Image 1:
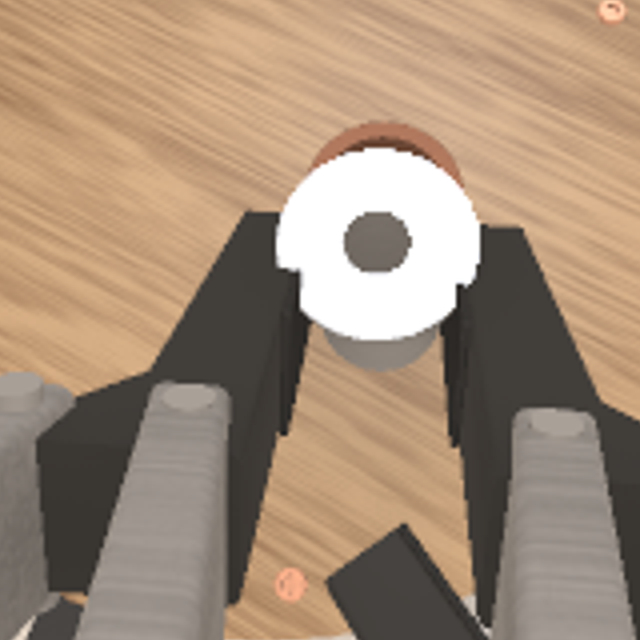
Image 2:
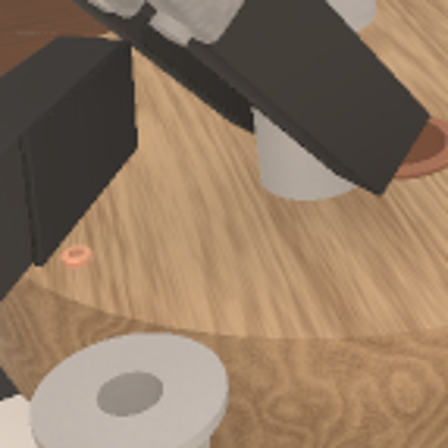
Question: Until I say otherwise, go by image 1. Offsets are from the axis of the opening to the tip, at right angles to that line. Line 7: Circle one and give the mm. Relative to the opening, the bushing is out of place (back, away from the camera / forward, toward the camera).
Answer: Forward, toward the camera, 21 mm

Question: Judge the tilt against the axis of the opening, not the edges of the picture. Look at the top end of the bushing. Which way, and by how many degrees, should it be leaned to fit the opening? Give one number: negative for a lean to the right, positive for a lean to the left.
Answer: -2°
